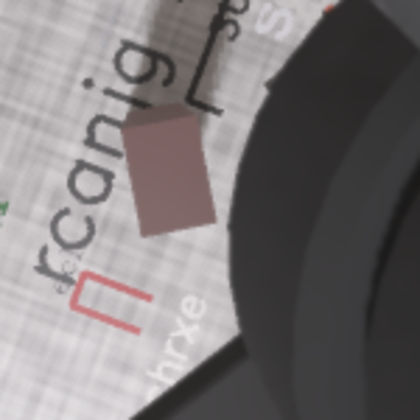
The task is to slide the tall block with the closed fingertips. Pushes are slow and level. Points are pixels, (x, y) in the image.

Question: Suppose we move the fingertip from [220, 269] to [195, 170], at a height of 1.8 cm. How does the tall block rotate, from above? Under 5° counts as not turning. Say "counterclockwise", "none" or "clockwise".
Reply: counterclockwise
